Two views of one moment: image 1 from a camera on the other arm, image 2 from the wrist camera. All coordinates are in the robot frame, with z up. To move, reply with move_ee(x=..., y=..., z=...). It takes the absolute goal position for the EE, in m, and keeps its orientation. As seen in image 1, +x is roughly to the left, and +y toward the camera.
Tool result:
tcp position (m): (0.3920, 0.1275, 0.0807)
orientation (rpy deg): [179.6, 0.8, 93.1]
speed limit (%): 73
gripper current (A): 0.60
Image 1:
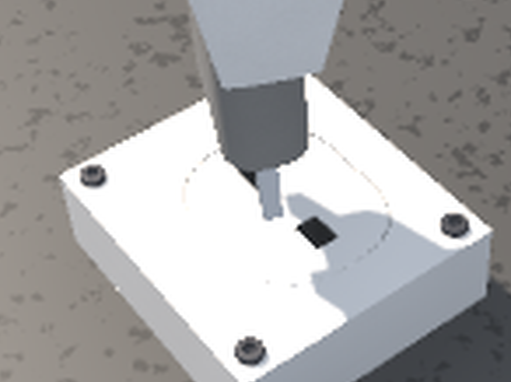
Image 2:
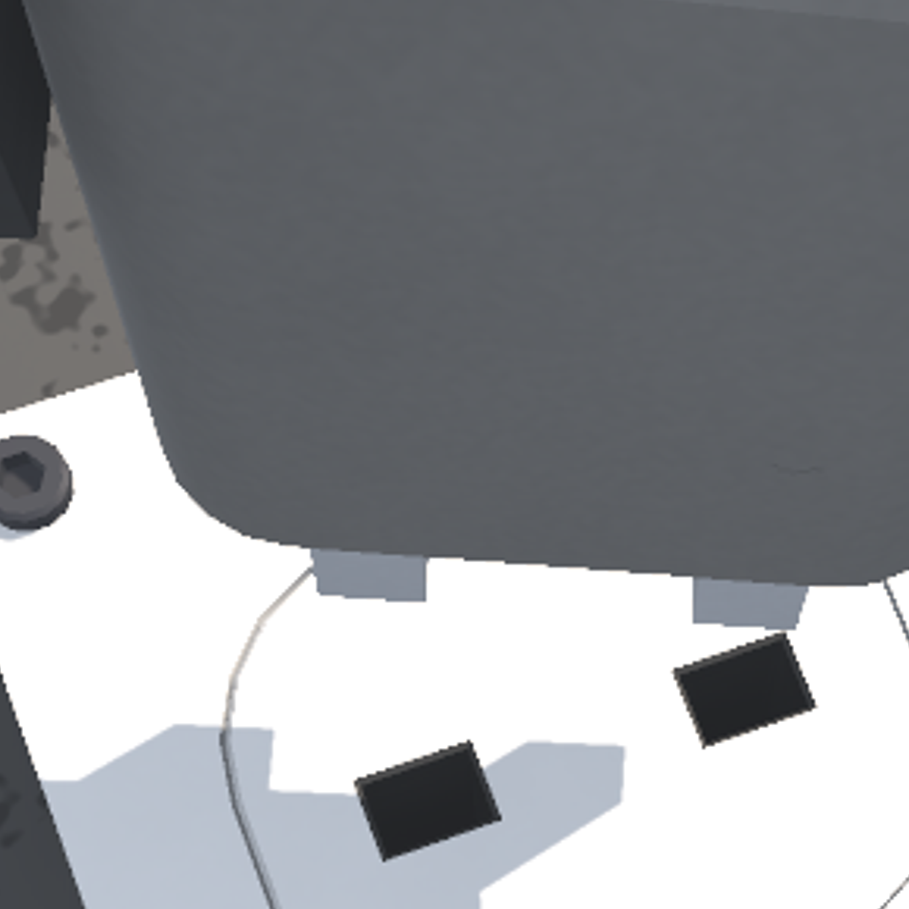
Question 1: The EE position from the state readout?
(0.3920, 0.1275, 0.0807)

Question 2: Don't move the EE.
move_ee(x=0.3920, y=0.1275, z=0.0807)

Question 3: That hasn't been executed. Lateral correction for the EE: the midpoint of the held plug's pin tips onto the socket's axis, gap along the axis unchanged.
move_ee(x=0.3870, y=0.1252, z=0.0807)
